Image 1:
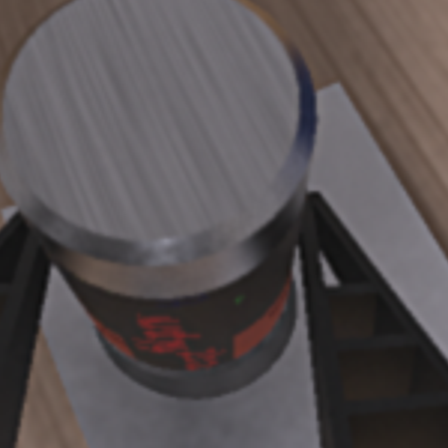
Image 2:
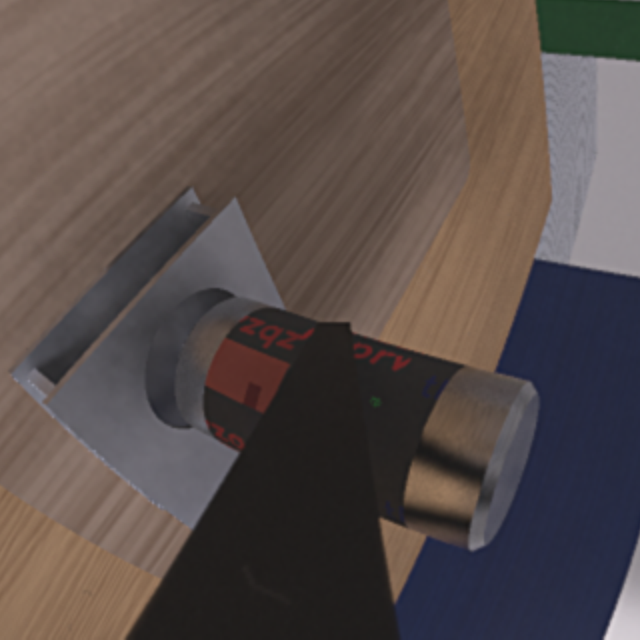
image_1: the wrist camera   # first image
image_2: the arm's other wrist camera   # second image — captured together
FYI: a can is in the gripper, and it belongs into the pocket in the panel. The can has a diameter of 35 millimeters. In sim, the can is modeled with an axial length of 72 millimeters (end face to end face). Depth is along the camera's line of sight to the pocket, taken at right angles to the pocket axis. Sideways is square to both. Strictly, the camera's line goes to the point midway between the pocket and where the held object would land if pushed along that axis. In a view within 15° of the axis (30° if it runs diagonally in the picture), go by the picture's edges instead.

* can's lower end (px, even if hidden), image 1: [188, 286]
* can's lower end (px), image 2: [222, 363]
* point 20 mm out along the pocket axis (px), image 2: [264, 388]

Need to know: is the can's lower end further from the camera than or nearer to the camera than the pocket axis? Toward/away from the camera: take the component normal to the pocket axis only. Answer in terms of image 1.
further

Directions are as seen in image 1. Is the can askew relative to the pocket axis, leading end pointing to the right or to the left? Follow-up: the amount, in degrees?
0°
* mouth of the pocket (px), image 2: [202, 360]
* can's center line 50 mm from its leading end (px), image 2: [408, 437]
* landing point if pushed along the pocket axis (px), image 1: [189, 294]
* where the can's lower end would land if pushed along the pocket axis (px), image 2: [205, 355]
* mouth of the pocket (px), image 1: [194, 301]
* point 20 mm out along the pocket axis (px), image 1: [187, 271]
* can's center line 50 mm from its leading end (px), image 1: [165, 182]

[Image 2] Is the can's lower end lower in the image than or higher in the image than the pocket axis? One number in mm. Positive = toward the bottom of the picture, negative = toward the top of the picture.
-1

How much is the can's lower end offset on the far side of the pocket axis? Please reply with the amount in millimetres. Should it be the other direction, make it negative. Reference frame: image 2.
0
